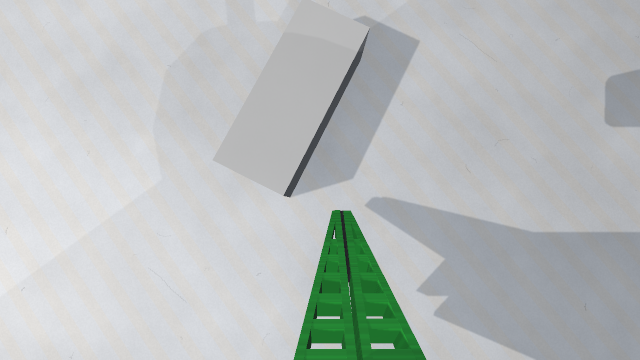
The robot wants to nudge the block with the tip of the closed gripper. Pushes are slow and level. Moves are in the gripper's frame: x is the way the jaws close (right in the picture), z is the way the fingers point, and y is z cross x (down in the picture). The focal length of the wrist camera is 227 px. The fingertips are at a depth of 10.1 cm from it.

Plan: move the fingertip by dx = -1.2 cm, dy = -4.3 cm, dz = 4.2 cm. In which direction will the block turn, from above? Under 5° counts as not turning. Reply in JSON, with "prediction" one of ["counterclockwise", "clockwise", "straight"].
{"prediction": "counterclockwise"}

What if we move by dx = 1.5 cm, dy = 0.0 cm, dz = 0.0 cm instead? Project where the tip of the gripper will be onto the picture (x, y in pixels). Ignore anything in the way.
[374, 213]

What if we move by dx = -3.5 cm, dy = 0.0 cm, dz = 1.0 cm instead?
[266, 199]

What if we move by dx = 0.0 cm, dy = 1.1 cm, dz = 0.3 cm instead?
[339, 225]
